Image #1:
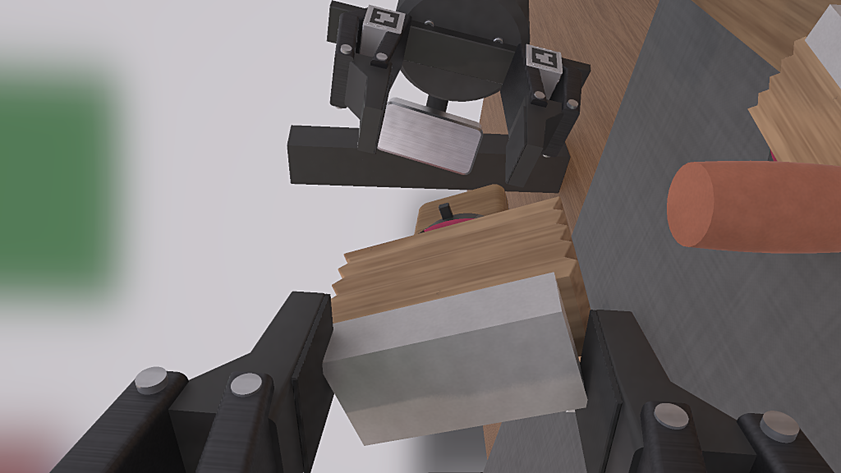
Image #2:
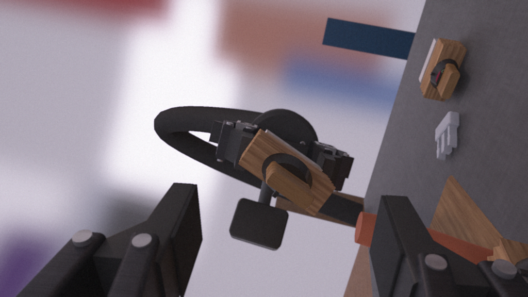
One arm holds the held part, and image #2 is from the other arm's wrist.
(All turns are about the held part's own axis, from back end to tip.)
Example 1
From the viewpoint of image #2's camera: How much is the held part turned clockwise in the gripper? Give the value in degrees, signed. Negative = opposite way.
20.1
